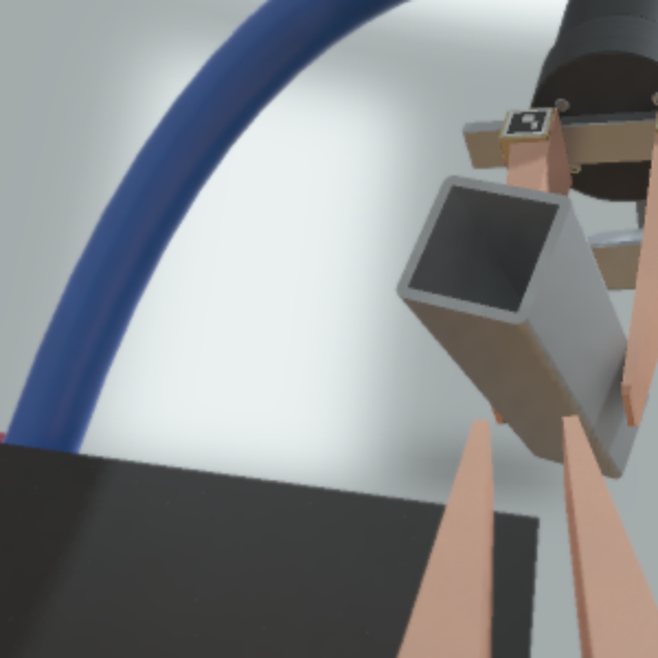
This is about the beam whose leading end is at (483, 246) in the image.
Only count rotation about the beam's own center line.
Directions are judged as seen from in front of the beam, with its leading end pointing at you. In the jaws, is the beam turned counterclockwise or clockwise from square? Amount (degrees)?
Clockwise, 15°

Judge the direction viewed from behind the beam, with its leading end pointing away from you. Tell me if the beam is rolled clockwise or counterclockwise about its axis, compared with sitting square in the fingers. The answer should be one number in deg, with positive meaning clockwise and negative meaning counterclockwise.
-15

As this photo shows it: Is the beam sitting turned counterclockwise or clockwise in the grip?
Clockwise

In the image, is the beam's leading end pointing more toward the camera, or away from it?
Toward

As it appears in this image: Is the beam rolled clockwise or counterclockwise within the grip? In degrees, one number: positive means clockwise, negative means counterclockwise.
15
